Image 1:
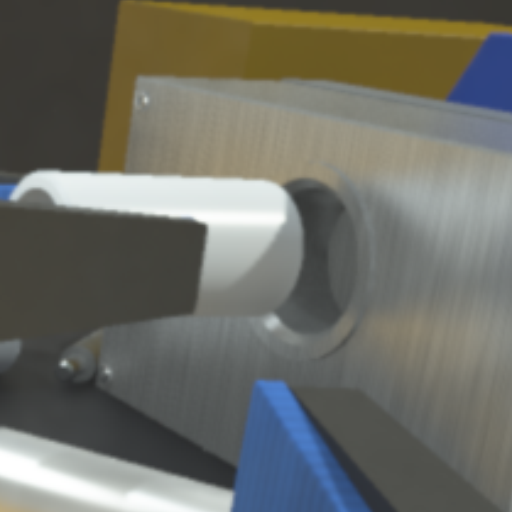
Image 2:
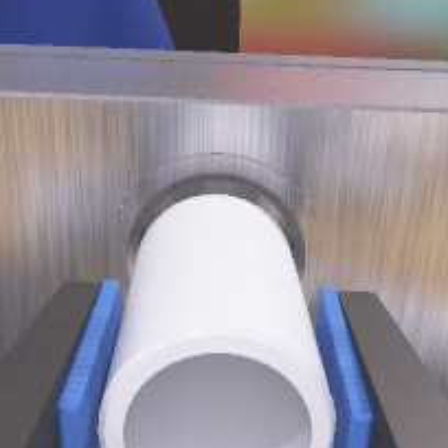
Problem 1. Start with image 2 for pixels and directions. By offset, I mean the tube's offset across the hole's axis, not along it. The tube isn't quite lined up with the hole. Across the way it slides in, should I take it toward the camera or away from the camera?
away

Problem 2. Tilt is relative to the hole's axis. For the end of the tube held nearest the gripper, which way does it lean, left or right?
right

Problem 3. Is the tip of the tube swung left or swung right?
It's swung left.

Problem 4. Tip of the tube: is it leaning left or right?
Left.

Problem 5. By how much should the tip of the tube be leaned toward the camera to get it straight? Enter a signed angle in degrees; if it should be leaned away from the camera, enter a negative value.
1.8°

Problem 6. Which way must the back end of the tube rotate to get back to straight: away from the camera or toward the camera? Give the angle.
Away from the camera, 1.8°
